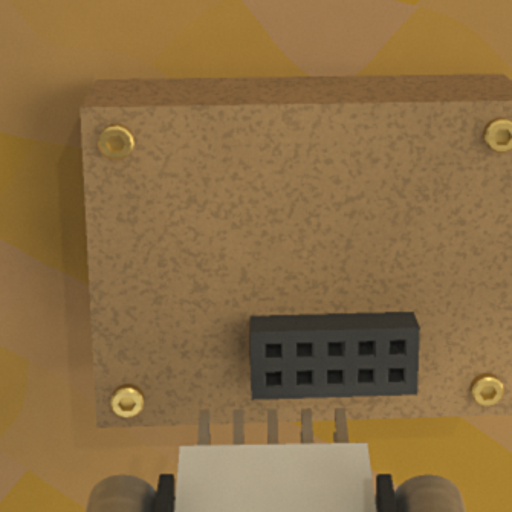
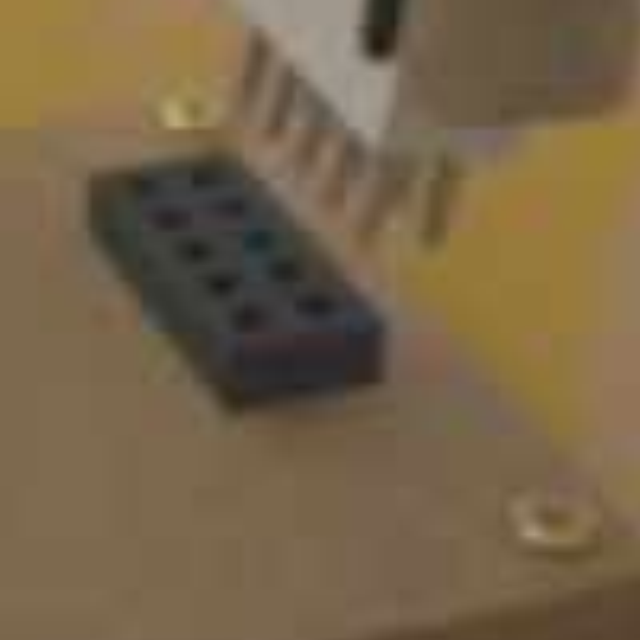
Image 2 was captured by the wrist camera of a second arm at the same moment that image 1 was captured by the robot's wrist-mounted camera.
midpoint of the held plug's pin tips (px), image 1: (272, 424)
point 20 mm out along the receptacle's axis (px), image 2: (234, 1)
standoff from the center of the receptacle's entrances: 11.2 mm
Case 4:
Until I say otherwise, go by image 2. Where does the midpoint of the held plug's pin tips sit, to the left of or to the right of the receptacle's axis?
right
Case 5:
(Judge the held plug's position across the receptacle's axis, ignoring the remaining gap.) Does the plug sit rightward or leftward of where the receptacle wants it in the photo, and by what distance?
Rightward, 7.2 mm
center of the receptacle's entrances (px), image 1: (335, 364)
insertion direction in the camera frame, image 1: [-0.05, -0.22, 0.97]
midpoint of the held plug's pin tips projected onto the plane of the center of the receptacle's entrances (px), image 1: (269, 381)
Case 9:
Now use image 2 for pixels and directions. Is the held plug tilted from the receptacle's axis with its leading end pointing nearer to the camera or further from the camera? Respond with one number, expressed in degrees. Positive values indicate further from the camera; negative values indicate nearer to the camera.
-5
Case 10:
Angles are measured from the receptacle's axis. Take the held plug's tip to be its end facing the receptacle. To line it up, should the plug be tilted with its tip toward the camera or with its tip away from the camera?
Tilt it 5° with its tip away from the camera.
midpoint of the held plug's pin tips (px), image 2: (331, 170)
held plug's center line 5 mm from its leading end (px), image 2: (349, 107)
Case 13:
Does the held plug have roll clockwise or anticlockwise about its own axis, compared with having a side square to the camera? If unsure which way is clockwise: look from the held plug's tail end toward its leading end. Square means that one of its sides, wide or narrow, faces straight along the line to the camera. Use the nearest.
anticlockwise
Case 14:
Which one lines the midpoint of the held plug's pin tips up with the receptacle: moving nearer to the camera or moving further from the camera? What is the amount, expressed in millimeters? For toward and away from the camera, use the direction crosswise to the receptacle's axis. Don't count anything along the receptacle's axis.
further, 8.6 mm
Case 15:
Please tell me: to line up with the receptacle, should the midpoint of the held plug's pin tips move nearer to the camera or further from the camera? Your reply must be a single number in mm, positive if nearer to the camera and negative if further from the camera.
-8.6
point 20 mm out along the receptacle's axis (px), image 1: (351, 443)
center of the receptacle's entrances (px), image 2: (229, 243)
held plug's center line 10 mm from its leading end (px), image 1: (273, 482)
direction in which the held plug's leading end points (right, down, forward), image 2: [-0.23, 0.93, 0.27]
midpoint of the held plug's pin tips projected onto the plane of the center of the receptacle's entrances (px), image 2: (326, 308)
